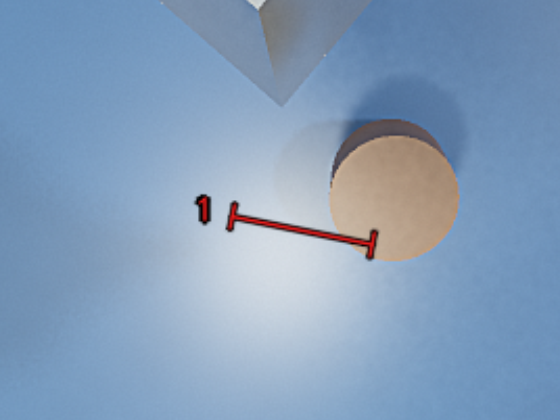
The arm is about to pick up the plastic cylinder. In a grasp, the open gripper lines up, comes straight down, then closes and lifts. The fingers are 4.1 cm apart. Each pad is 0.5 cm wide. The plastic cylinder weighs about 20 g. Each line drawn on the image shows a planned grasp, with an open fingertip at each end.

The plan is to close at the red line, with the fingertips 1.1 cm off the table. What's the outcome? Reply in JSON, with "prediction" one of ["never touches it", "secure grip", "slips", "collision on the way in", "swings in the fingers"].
{"prediction": "collision on the way in"}
